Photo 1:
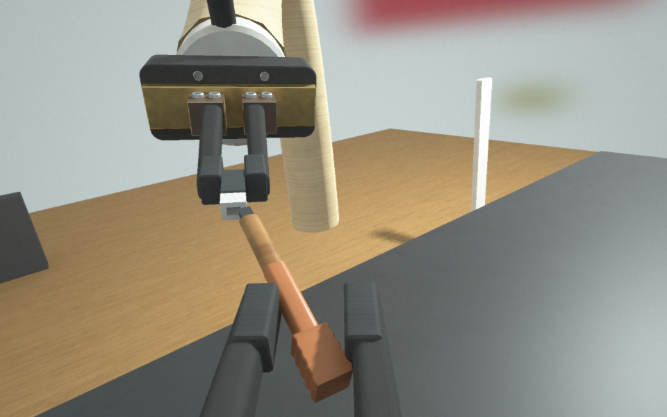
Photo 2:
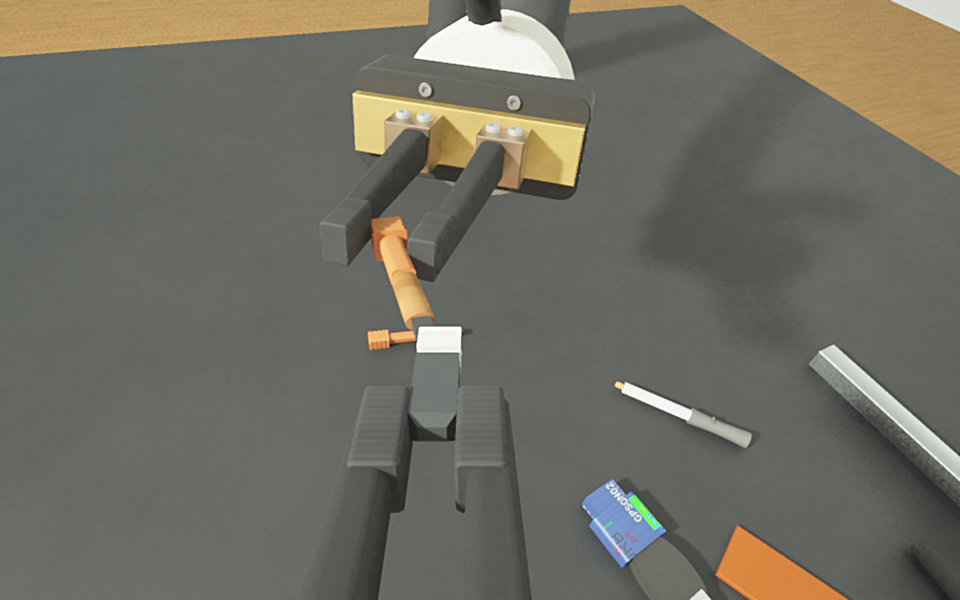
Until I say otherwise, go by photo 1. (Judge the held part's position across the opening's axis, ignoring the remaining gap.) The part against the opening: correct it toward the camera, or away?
away
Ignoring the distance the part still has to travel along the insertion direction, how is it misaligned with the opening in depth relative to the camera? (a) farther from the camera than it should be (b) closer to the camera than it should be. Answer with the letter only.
b
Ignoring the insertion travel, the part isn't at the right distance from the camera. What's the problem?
It's too close to the camera.
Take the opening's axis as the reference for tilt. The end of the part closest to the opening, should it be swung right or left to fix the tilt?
It should be swung right.
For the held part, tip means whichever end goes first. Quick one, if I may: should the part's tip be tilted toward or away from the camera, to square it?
Away
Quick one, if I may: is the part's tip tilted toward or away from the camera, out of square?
Toward
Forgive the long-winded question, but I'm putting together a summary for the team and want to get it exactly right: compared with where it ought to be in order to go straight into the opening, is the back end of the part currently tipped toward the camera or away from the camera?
Away
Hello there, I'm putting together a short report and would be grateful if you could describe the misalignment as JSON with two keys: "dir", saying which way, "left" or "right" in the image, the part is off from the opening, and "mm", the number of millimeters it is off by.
{"dir": "right", "mm": 3.1}
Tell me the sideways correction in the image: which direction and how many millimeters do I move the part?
Left, 3.1 mm
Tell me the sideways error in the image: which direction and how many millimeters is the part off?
Right, 3.1 mm
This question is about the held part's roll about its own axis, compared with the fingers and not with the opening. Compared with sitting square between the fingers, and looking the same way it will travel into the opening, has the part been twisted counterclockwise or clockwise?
clockwise
